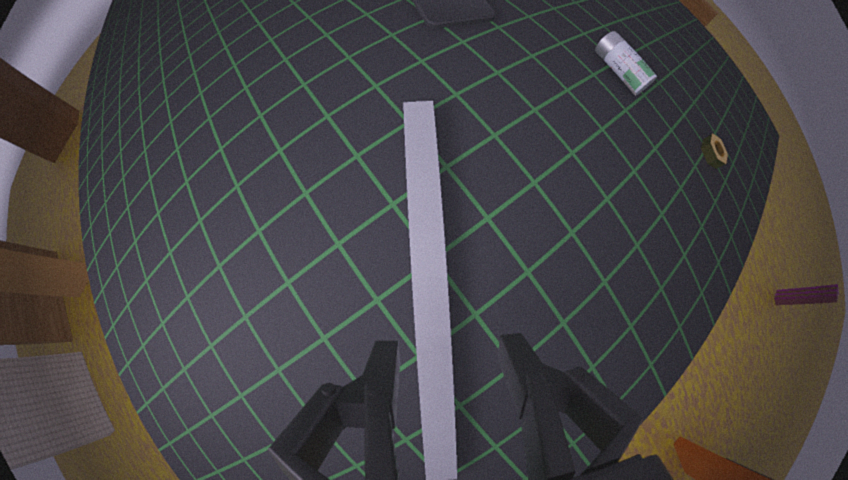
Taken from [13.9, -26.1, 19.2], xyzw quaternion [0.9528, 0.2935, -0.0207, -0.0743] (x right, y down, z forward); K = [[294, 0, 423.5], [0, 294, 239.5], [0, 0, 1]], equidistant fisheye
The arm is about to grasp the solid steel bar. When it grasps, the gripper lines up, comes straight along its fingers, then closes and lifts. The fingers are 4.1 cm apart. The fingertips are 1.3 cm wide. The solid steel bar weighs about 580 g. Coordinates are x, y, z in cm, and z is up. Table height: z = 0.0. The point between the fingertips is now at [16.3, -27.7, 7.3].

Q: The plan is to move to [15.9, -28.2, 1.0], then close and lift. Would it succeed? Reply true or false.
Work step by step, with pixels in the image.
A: Open fingertips: [397, 332] and [463, 329]
Their height above the table: 1.0 cm
Way in: clear.
The fingers overlap it by 0.7 cm from their tips.
Width at the pads: 2.1 cm
Once gripped, the pads press on it head-on.
Weight: about 580 g
Center of mass: [430, 293]
The pads can hold that.
Answer: true
